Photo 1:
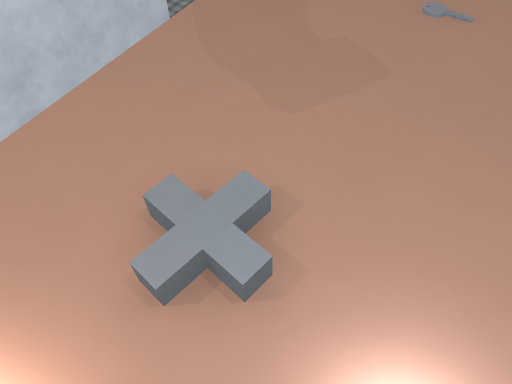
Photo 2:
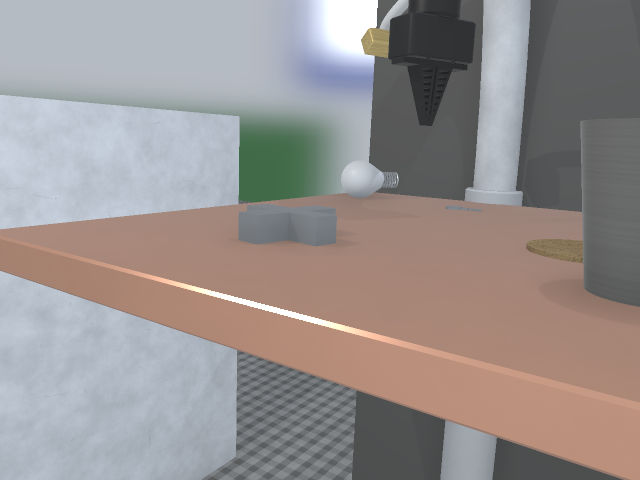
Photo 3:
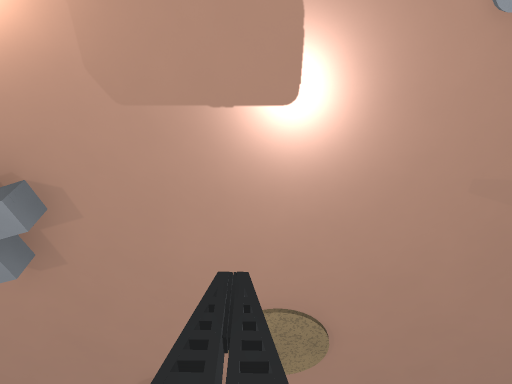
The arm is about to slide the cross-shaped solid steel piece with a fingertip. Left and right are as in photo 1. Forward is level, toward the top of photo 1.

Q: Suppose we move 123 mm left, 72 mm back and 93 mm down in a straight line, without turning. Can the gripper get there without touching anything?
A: Yes
